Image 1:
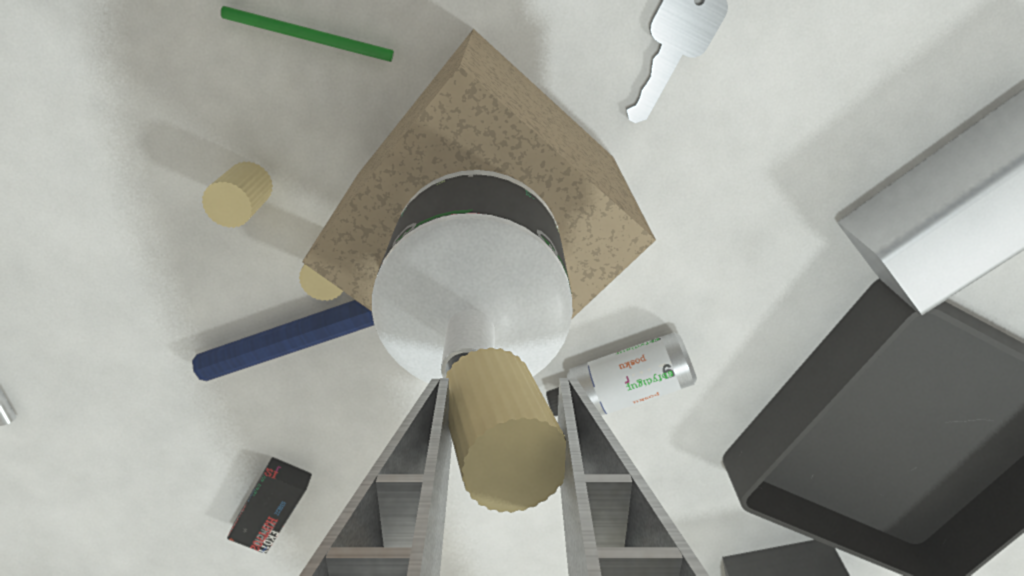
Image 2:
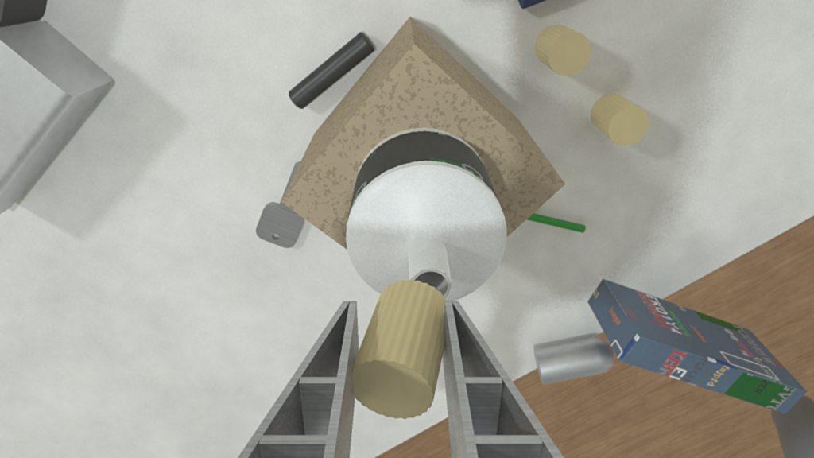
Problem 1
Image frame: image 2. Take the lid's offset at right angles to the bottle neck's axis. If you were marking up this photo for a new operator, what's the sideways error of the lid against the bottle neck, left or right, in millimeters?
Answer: Left, 4.4 mm
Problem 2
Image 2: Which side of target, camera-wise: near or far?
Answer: Far.
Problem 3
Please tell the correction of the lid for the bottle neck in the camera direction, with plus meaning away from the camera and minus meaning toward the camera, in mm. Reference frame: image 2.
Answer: -0.9 mm
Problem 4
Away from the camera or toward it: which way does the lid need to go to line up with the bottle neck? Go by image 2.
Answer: toward
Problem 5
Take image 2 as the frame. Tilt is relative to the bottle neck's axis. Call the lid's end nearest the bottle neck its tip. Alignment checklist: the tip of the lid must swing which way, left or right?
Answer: left
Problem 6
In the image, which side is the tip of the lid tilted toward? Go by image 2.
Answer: Right
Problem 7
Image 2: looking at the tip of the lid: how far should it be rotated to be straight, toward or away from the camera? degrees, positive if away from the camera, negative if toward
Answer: +5.6°
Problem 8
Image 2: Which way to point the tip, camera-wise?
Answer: Away from the camera.
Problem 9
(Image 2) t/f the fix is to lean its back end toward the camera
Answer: true
